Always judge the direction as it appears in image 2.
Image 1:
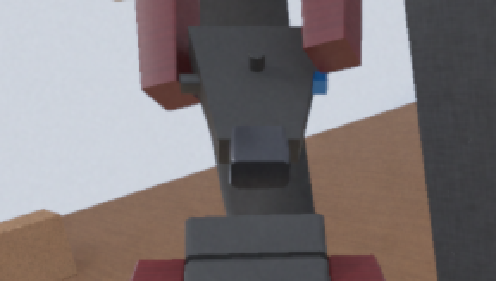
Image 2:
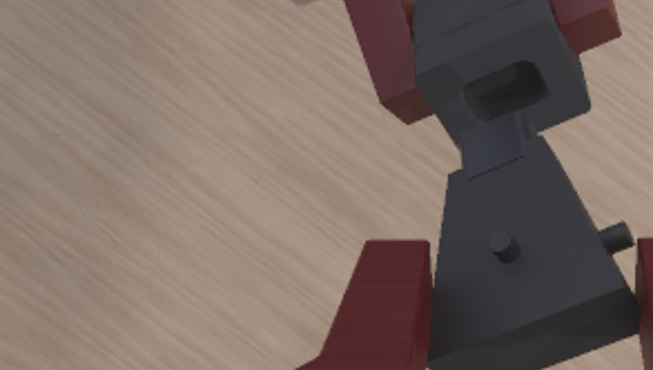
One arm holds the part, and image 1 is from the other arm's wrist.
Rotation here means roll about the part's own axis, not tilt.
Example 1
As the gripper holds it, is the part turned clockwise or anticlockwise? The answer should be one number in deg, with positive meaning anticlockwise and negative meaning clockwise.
23
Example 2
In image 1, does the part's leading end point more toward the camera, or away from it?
toward
